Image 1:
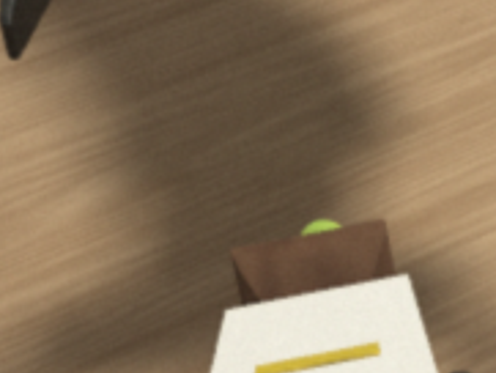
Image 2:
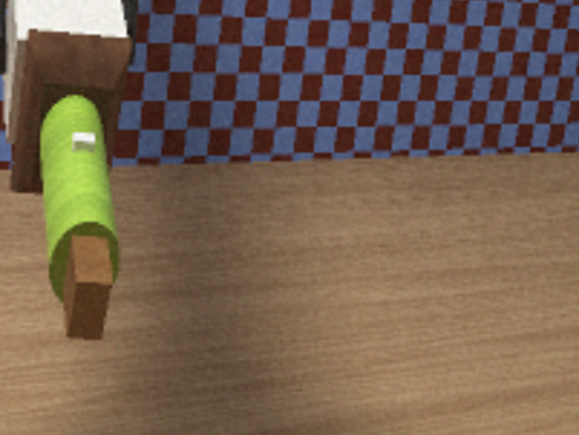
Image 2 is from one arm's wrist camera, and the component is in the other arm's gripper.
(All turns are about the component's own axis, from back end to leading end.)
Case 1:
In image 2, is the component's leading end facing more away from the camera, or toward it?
toward
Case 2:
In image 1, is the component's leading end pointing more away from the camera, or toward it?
away
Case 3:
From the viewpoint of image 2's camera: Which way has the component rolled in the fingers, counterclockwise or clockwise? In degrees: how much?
clockwise, 10 deg
